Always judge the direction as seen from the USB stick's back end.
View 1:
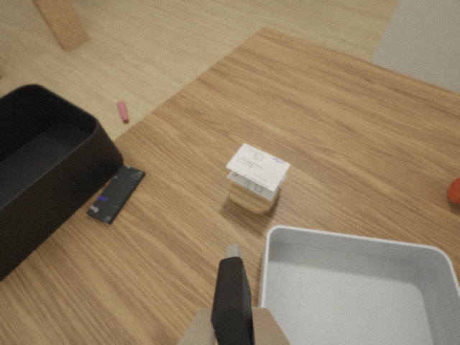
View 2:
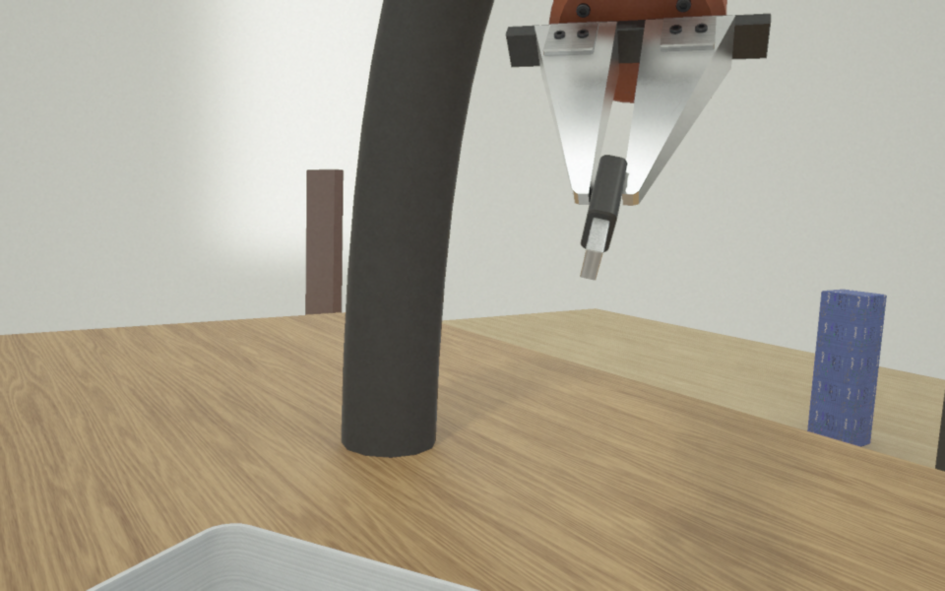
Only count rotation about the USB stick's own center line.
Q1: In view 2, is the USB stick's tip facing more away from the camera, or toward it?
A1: toward

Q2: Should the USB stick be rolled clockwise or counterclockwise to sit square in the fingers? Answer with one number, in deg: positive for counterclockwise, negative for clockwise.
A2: -14

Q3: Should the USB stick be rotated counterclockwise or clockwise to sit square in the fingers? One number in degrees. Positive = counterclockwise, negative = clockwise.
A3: -14
